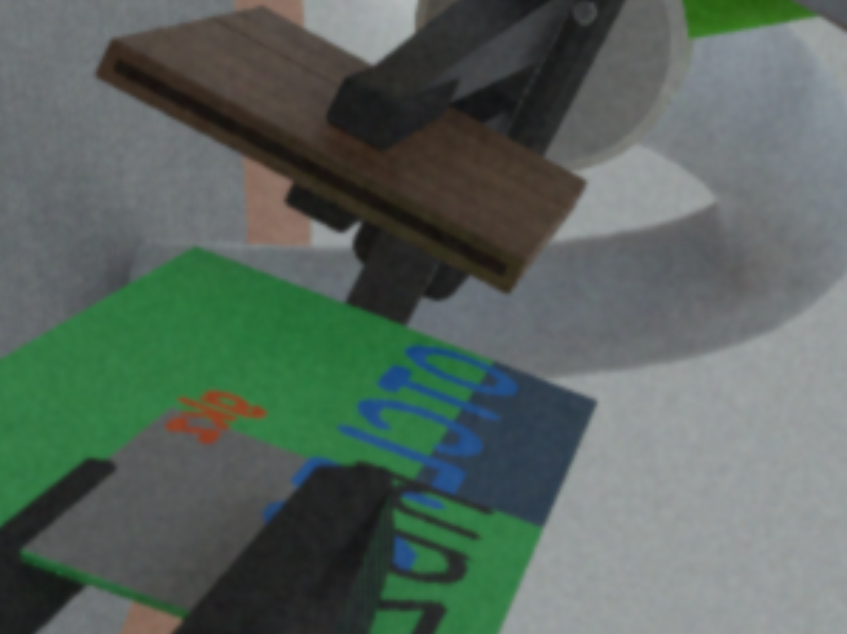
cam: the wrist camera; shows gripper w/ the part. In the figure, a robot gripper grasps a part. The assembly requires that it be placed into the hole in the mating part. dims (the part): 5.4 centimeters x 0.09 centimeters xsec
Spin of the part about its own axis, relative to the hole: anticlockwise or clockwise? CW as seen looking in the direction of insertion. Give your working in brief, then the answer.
Across its tip, its midline runs from [205, 252] to [587, 399]
Matched to the hole, that would run from [214, 230] to [577, 420]
So it's rolled about 7° anticlockwise
Answer: anticlockwise
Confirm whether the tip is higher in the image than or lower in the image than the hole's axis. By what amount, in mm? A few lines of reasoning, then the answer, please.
Tip at [398, 326], hole at [312, 169]
Gap along the axis ≈ 5.2 mm
Pushed straight in, it lands at [407, 316]
Its miss has a component of 147.8 px toward the bottom of the picture
Scale that way ≈ 7.63 px/mm
Offset = 147.8 / 7.63 = 19.4 mm
Answer: lower, 19.4 mm
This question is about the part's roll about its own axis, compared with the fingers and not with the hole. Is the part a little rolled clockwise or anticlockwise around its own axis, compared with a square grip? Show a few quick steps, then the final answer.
Across its tip, its midline runs from [205, 252] to [587, 399]
Square in the fingers, that would run from [196, 321] to [599, 332]
So it's rolled about 20° clockwise
Answer: clockwise
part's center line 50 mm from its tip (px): [278, 452]
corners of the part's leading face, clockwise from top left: [206, 249], [588, 396], [586, 402], [204, 255]
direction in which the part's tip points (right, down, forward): [0.01, -0.22, 0.98]
